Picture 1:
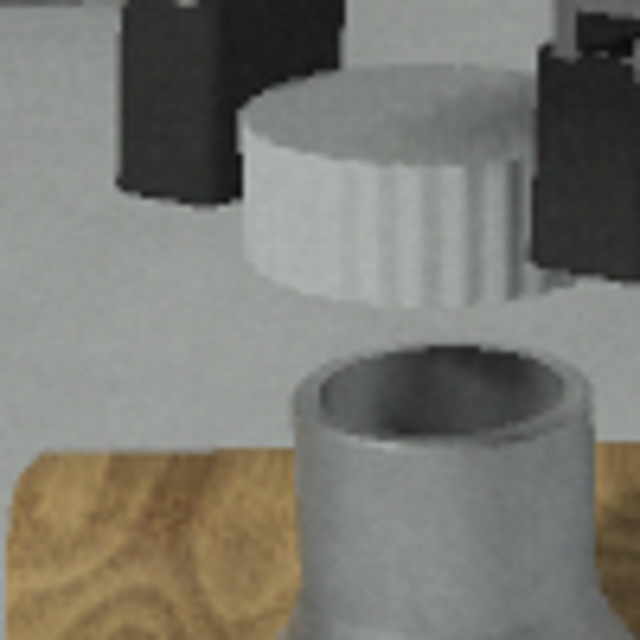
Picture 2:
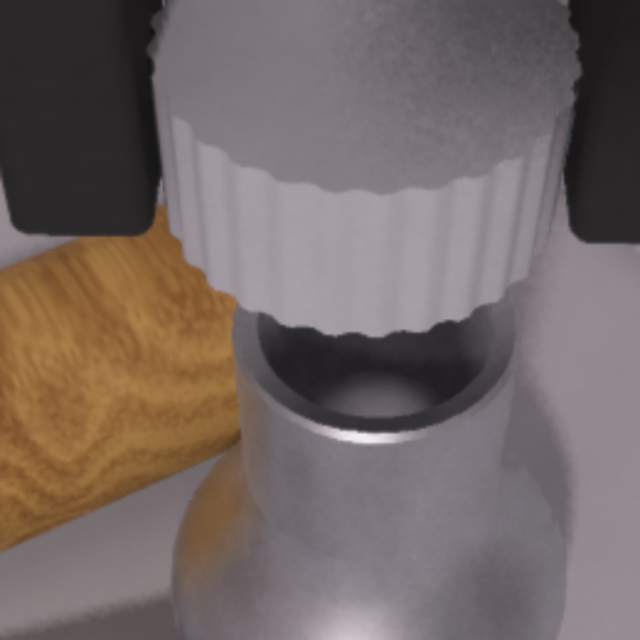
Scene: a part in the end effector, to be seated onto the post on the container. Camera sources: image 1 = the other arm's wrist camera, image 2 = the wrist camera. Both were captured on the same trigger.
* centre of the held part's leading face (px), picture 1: (427, 247)
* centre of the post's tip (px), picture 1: (441, 389)
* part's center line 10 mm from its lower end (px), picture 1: (427, 136)
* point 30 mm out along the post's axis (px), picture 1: (430, 56)
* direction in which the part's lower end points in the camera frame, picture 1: [0.01, 0.95, 0.32]
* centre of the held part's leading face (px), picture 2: (360, 193)
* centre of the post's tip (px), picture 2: (376, 324)
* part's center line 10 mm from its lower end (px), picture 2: (364, 72)
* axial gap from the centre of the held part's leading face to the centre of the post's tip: 12.5 mm
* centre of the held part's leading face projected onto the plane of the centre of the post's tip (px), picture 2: (358, 315)
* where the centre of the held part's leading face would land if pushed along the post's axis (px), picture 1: (432, 382)
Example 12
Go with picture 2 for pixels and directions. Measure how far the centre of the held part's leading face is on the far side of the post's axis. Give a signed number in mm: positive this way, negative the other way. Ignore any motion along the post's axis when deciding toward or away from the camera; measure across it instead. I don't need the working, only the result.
+1.0
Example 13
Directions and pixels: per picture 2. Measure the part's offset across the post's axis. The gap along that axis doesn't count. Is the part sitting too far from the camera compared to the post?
Yes
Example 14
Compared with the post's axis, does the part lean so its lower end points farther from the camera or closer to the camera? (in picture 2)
closer
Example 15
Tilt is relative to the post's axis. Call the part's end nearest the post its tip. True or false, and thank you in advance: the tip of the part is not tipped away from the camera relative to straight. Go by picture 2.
True
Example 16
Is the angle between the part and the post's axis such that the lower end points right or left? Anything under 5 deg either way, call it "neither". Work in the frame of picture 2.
neither
